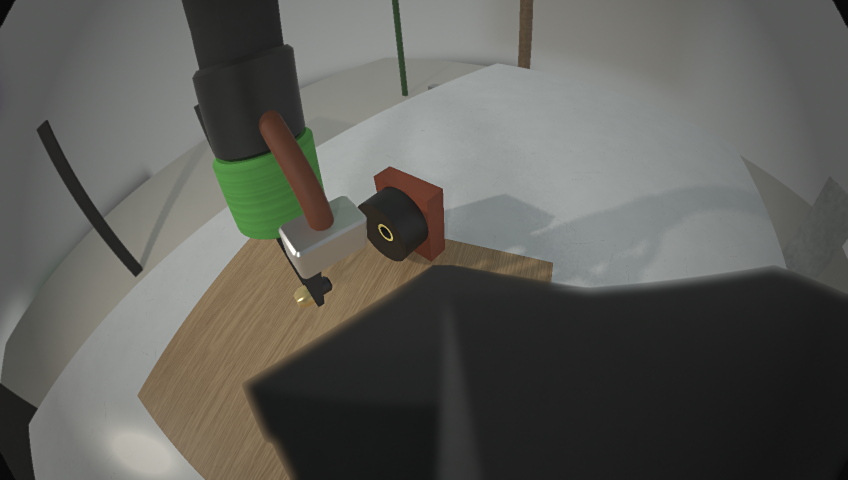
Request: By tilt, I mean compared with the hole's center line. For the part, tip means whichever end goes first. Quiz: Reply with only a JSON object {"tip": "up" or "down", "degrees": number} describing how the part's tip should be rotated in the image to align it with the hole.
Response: {"tip": "up", "degrees": 9}
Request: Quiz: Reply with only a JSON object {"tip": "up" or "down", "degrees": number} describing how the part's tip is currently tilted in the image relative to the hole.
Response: {"tip": "down", "degrees": 9}
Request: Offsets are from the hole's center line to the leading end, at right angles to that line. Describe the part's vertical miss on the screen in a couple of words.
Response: Too far down
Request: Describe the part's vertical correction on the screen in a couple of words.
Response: Move it up
